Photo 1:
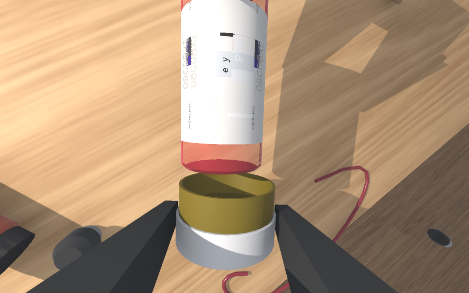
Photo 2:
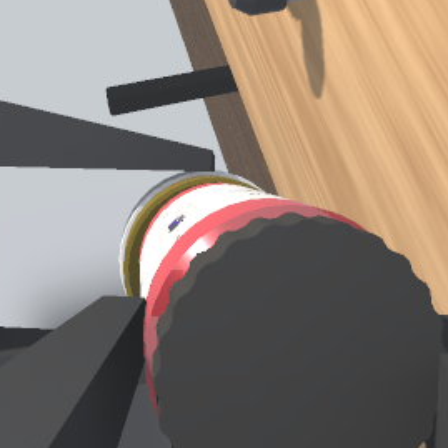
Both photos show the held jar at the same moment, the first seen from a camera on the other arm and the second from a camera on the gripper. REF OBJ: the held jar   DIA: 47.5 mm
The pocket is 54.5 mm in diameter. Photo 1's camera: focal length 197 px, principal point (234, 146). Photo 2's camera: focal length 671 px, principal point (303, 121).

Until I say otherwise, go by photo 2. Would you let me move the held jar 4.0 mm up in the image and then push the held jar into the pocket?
Not yet. That move goes the wrong way. Move the held jar 4.0 mm down in the image. Then slide it straight in.
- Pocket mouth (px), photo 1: (227, 181)
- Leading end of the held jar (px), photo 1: (221, 165)
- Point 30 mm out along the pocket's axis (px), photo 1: (229, 133)
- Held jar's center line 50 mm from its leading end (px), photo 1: (223, 80)
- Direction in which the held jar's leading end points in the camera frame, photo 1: [-0.03, 0.99, 0.11]
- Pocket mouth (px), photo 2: (214, 265)
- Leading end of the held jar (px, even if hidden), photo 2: (217, 258)
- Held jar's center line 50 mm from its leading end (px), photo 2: (241, 288)
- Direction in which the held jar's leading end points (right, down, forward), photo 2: [-0.24, 0.05, 0.97]
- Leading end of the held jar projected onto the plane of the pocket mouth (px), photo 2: (213, 253)
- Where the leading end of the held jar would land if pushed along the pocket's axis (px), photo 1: (221, 181)
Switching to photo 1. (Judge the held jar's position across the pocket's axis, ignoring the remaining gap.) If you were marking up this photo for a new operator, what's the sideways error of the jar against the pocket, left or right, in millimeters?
Left, 4.0 mm
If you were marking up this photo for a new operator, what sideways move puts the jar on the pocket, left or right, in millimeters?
Right, 4.0 mm
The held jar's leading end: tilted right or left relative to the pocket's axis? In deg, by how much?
Right, 1°
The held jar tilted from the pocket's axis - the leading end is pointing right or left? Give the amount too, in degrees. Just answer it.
Right, 1°
